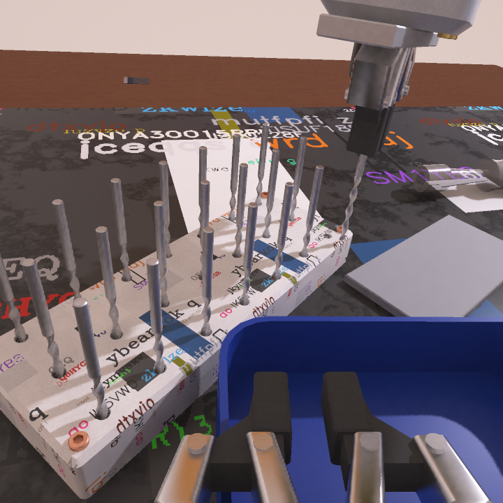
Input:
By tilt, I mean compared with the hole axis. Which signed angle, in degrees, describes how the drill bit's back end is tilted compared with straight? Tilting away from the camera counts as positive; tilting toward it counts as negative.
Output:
+6.9°

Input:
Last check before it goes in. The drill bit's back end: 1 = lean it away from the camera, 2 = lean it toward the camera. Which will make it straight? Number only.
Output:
2

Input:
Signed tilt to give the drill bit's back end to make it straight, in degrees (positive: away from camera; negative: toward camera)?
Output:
-6.9°

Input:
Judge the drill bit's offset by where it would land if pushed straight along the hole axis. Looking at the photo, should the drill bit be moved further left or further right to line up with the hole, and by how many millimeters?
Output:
Further left, 8 mm

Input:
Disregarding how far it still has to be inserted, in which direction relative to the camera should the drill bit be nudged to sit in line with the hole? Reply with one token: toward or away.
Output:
away

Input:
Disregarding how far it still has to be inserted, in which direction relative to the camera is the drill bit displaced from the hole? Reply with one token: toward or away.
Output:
toward
